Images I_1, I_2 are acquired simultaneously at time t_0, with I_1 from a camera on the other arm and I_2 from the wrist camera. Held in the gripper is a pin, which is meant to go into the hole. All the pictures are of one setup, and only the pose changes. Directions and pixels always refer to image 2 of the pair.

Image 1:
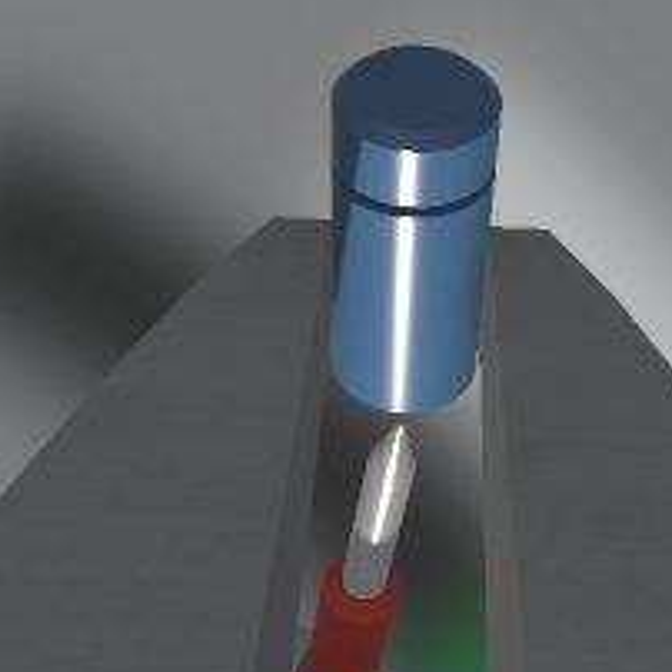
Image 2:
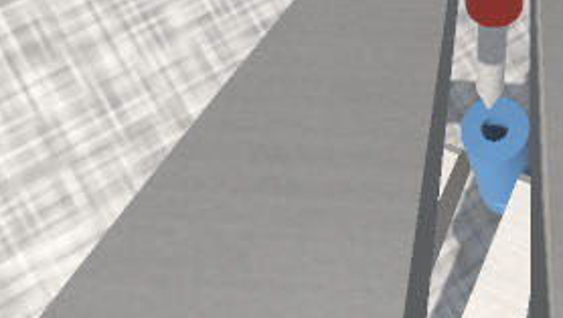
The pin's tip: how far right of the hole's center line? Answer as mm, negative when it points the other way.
0.0
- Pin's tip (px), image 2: (488, 107)
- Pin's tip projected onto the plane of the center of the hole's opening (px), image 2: (494, 128)
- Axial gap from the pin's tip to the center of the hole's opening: 10.5 mm

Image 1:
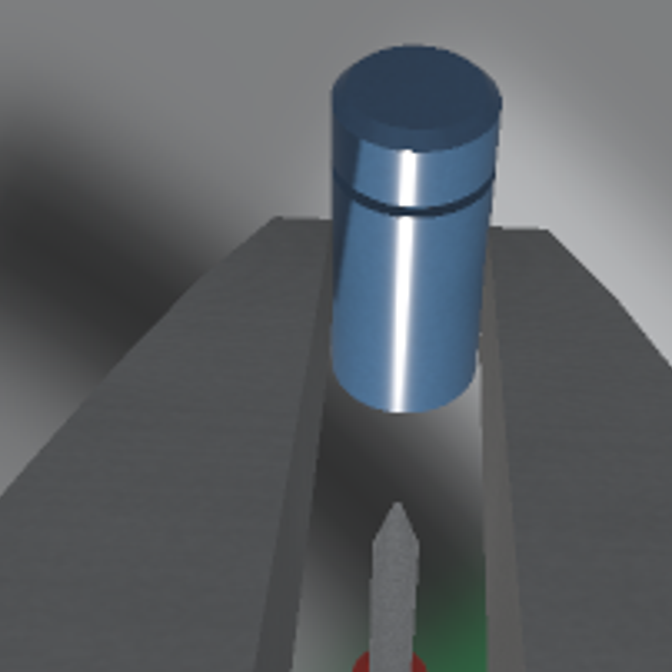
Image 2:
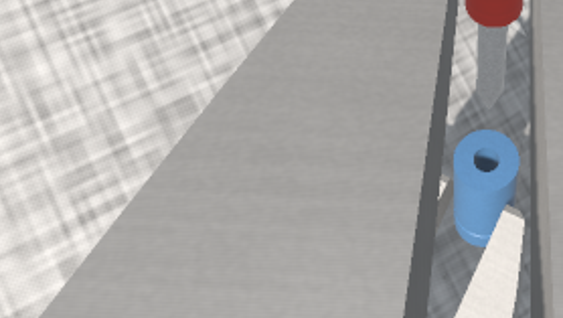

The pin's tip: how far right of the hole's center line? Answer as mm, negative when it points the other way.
0.0
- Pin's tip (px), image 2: (488, 107)
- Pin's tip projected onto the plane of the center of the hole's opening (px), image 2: (486, 159)
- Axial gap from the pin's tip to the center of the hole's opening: 25.0 mm
